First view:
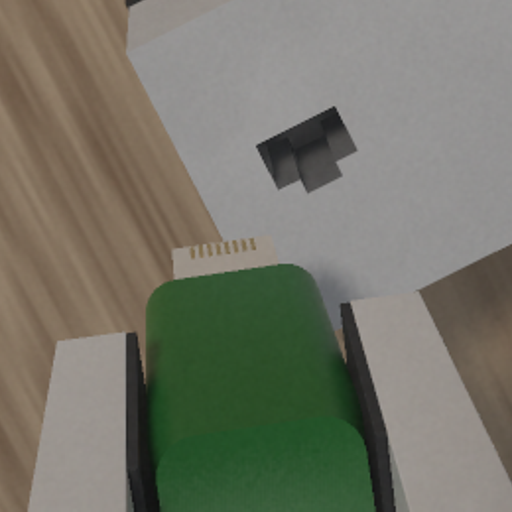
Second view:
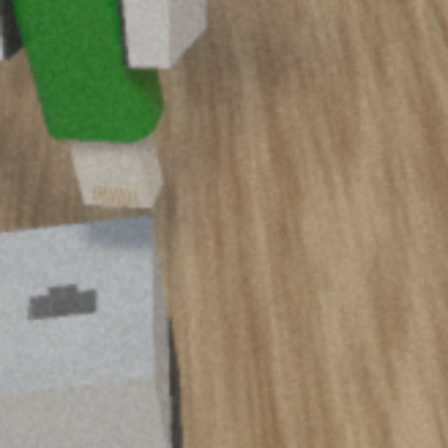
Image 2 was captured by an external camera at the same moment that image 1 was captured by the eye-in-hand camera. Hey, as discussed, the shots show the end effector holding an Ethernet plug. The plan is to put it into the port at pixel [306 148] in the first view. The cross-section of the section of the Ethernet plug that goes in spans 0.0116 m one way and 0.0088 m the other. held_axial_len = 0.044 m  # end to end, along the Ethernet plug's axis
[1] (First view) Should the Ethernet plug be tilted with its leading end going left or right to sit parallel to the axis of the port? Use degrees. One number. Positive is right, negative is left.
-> +2
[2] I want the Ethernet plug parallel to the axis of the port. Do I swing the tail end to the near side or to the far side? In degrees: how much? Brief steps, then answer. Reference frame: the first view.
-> If it were straight, the Ethernet plug would be seen about 27° from end-on
It's seen about 22° from end-on
Its tail end leans 27 - 22 = 5° to the near side, so its leading end points to the far side
Answer: Far side, 5°
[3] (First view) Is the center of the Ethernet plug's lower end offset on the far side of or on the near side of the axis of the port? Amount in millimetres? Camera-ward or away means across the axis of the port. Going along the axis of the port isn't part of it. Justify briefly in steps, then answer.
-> The first view: leading end at [225, 269], port at [306, 148]
The second view: leading end at [124, 194], port at [62, 304]
Let g be the gap along the axis, d the offset away from the first view's camera, and s the offset to the right in the first view
s ≈ -13.2 mm
In the first view it looks 9.8 mm out along the axis: 0.38 g + 0.92 d + 0.09 s = 9.8
In the second view it looks 15.5 mm out along the axis: 0.81 g + 0.54 d + 0.23 s = 15.5
Solving: g = 20.6 mm, d = 3.4 mm
Answer: Far side, 3.4 mm
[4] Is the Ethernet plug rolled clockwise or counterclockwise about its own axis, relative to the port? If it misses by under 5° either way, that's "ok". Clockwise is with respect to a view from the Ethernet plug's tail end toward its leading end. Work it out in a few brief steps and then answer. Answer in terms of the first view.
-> Across its leading end, its midline runs from [175, 276] to [274, 262]
Matched to the port, that would run from [180, 292] to [269, 246]
So it's rolled about 19° clockwise
Answer: Clockwise
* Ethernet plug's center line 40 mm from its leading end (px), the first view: [260, 466]
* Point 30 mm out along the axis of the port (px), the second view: [31, 156]
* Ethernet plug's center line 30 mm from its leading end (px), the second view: [87, 41]
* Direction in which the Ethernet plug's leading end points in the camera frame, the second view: [0.16, 0.78, 0.60]
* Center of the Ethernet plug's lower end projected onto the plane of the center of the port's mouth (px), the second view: [141, 295]
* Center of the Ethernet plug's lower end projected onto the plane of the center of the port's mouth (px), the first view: [215, 194]
